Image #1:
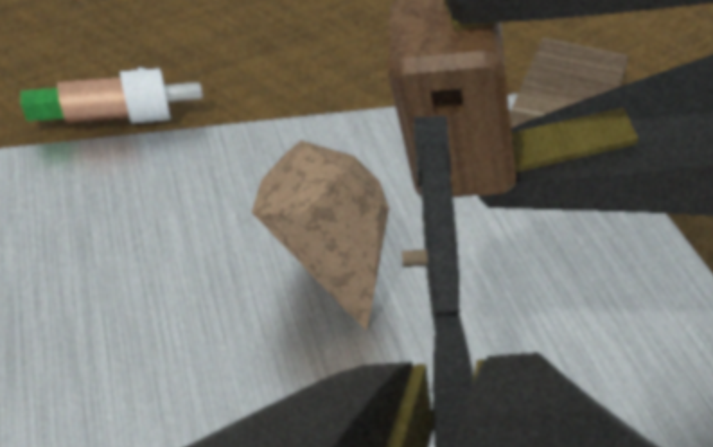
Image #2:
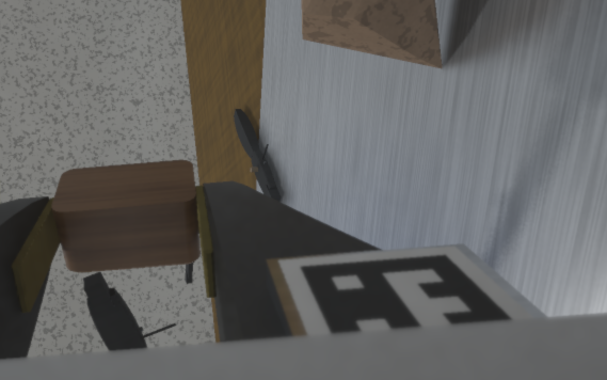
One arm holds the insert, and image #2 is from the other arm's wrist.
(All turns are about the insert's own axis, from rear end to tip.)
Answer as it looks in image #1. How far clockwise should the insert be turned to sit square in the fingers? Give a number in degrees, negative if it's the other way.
-10

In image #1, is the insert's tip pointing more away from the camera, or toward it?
away
